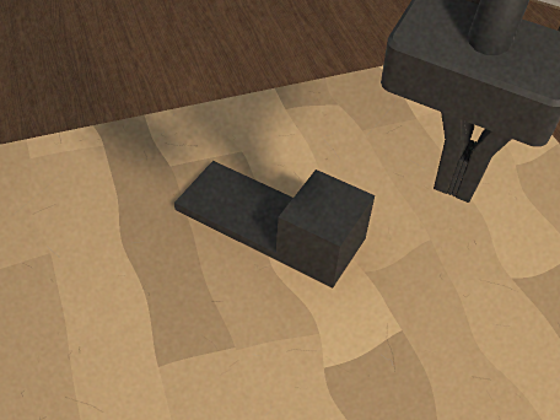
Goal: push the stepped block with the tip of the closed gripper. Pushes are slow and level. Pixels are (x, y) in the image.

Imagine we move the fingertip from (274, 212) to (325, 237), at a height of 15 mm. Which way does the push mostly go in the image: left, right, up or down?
right

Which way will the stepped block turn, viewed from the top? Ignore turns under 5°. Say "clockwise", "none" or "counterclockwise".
none
